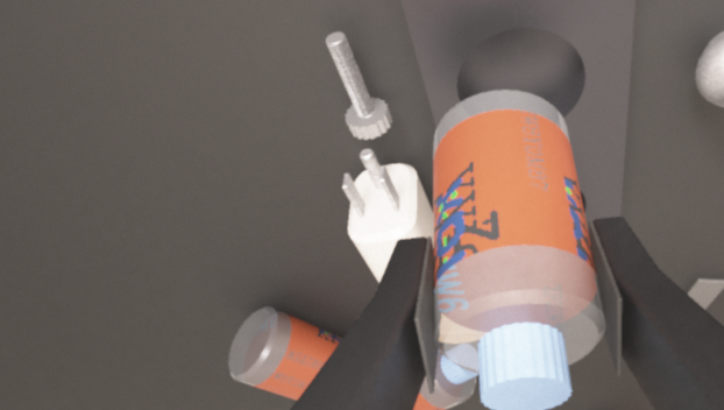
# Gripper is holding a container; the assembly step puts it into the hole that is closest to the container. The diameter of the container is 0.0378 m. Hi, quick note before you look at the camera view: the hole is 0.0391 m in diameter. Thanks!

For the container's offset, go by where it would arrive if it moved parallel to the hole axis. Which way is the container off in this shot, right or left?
It's off to the left.
